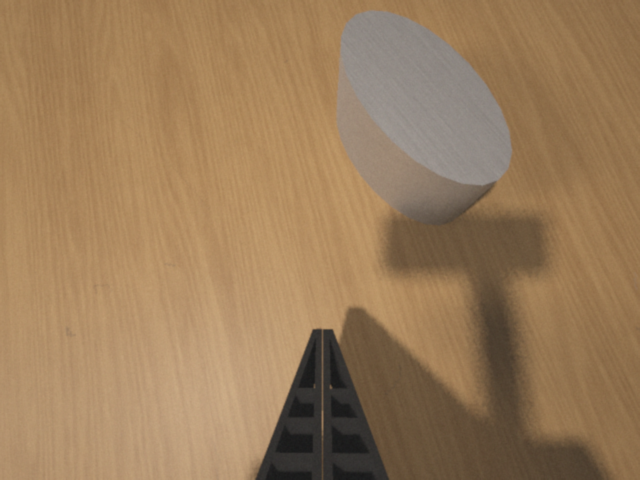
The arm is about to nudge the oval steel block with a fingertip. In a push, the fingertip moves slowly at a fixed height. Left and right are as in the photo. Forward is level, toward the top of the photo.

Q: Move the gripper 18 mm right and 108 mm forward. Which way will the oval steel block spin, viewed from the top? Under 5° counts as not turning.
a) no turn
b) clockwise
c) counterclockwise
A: b

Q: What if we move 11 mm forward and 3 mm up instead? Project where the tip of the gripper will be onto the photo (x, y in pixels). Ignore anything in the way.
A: (322, 312)

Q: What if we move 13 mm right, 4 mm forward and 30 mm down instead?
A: (355, 335)
